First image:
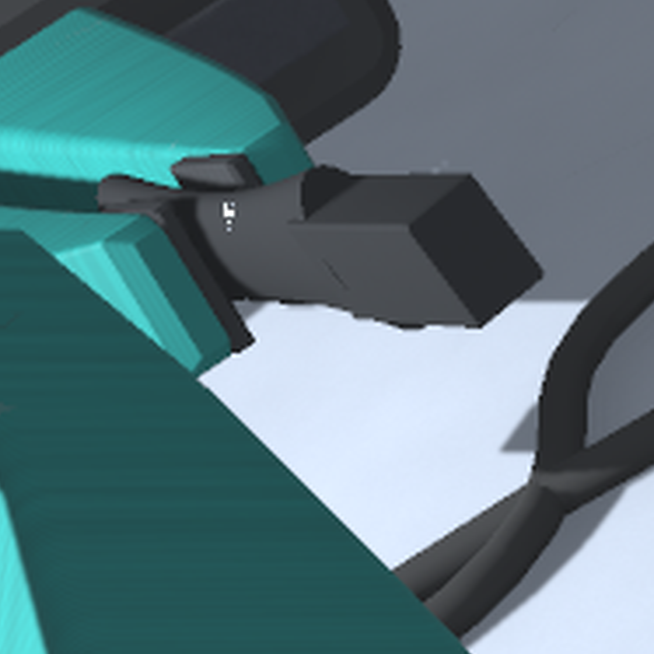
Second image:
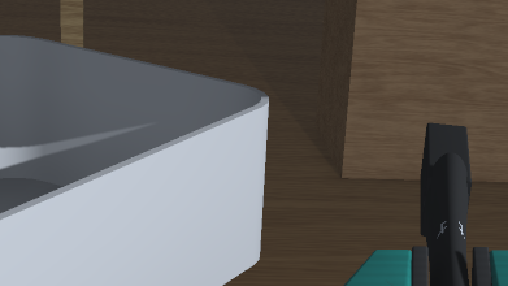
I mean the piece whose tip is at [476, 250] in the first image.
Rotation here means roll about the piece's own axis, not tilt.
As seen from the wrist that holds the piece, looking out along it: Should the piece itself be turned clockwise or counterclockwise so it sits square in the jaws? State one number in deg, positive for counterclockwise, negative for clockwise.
+6
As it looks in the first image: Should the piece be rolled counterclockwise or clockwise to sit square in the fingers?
clockwise
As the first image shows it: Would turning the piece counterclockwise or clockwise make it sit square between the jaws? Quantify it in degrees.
6° clockwise
